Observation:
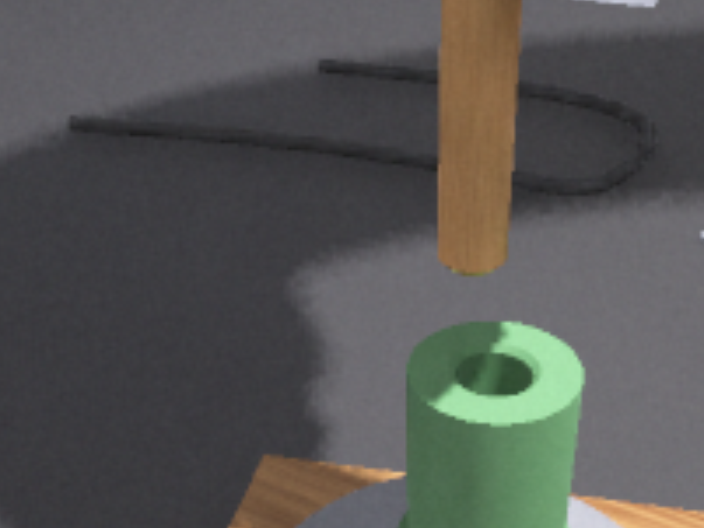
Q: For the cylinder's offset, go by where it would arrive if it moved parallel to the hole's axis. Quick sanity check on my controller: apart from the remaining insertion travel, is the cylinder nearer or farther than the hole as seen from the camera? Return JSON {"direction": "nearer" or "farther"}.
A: {"direction": "farther"}

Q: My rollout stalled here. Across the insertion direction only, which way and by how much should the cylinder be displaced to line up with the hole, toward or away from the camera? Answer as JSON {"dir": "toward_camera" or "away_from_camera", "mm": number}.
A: {"dir": "toward_camera", "mm": 2.4}

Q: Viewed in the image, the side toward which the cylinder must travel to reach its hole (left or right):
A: Right

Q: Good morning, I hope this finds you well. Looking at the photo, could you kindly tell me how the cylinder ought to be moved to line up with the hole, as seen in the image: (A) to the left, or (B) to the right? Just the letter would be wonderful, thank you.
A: B
